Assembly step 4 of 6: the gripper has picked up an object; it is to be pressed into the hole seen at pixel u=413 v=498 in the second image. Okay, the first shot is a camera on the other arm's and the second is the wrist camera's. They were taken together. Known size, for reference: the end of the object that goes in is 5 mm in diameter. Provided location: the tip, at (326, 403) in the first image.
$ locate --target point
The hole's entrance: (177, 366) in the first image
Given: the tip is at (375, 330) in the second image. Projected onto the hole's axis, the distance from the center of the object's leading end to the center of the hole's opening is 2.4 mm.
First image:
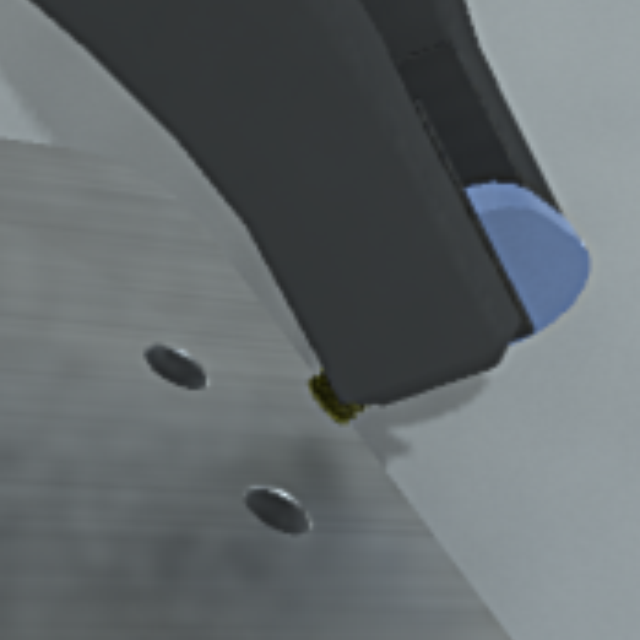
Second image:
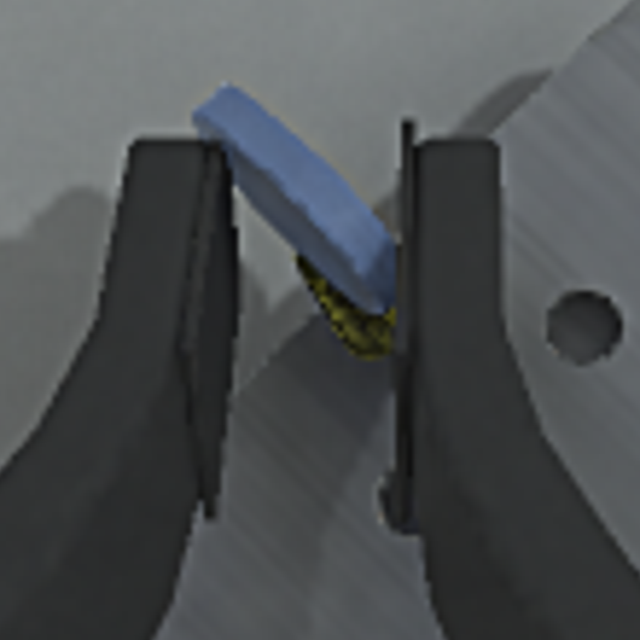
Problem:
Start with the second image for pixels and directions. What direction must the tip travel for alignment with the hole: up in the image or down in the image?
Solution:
Down
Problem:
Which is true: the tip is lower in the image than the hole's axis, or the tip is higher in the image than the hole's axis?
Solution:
Higher
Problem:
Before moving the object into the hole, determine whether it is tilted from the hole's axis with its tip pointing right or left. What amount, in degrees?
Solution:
Right, 9°
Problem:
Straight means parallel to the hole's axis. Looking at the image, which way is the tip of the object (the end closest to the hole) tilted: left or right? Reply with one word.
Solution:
right
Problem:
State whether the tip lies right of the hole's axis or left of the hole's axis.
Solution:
Left
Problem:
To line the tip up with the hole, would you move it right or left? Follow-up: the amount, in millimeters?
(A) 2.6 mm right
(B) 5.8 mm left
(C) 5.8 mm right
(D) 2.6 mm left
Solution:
A
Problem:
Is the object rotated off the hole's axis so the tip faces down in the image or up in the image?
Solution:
Down
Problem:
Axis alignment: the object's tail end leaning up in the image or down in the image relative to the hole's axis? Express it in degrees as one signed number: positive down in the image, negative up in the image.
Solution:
-20
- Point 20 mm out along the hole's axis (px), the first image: (288, 166)
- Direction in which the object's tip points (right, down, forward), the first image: [-0.76, 0.62, 0.18]
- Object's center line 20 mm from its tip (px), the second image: (288, 179)
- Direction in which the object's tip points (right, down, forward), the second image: [0.21, 0.44, 0.87]
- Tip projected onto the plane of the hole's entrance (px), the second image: (379, 336)
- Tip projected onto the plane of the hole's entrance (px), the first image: (313, 426)
